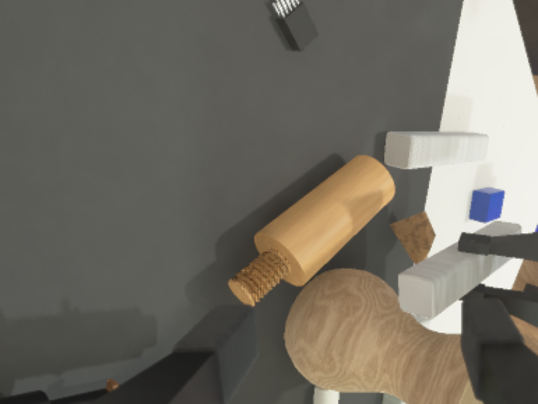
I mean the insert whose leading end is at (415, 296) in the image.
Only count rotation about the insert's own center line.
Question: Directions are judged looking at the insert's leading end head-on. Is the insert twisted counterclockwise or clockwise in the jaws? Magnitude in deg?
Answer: Counterclockwise, 7°
